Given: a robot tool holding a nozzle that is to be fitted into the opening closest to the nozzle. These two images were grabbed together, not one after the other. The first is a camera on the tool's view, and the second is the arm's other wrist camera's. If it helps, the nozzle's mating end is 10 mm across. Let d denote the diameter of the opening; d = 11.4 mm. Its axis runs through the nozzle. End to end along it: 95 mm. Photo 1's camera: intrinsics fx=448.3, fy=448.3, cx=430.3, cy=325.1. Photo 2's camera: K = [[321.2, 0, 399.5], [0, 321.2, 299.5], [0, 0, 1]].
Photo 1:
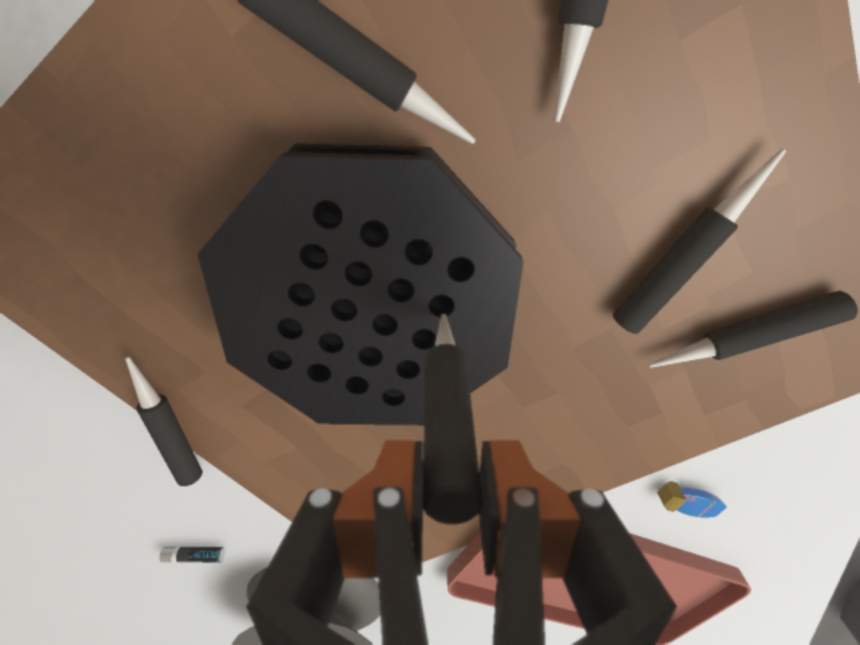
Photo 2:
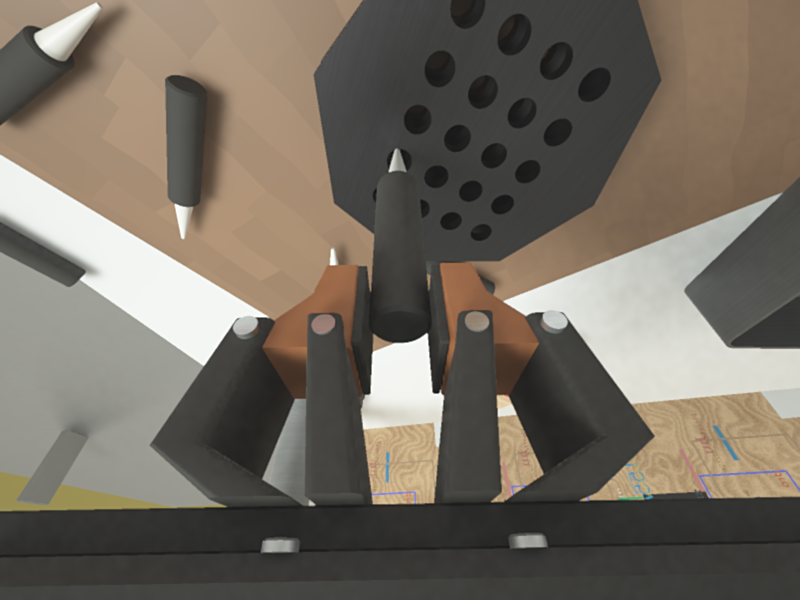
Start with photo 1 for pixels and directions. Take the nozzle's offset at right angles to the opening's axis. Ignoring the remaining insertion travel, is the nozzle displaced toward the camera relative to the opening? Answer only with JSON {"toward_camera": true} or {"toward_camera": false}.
{"toward_camera": false}
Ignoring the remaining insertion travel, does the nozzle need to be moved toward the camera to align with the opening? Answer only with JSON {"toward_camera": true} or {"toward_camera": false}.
{"toward_camera": true}
